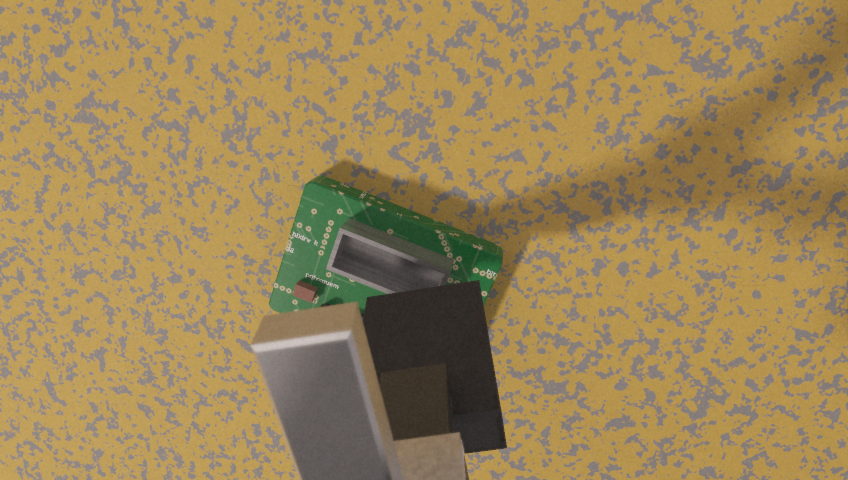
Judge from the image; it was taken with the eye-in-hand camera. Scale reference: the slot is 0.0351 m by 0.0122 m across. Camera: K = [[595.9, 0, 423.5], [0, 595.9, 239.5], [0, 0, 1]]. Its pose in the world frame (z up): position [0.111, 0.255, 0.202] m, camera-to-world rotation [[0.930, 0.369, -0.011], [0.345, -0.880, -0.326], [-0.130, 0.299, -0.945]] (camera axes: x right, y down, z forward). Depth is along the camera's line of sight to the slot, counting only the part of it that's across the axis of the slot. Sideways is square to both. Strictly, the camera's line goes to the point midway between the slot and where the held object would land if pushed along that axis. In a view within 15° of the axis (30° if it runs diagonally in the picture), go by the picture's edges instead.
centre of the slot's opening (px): [387, 270]
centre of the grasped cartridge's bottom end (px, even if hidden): [425, 302]
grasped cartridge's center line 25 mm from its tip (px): [426, 350]
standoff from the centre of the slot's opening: 10.6 mm
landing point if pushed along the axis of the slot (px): [430, 289]
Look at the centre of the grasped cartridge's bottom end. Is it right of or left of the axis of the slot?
right
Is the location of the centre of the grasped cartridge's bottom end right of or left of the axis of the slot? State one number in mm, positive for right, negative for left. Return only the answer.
15.1
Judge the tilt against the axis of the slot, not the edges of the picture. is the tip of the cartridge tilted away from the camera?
no
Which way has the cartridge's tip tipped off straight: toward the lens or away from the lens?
Toward the lens, by 4.7°.
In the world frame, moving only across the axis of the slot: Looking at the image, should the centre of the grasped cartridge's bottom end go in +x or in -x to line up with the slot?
-x
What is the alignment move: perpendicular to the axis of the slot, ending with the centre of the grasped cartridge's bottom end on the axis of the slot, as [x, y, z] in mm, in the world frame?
[-15.0, 0.6, 0.0]
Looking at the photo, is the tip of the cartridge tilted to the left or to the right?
To the left.
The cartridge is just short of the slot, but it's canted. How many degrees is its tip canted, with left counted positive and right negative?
+9.9°
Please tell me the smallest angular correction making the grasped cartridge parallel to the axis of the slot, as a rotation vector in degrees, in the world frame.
[-5, -10, 0]
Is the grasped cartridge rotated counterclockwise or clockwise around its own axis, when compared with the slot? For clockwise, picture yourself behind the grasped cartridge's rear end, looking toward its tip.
counterclockwise
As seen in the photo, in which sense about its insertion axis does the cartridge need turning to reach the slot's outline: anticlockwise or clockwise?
clockwise
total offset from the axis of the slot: 15.1 mm
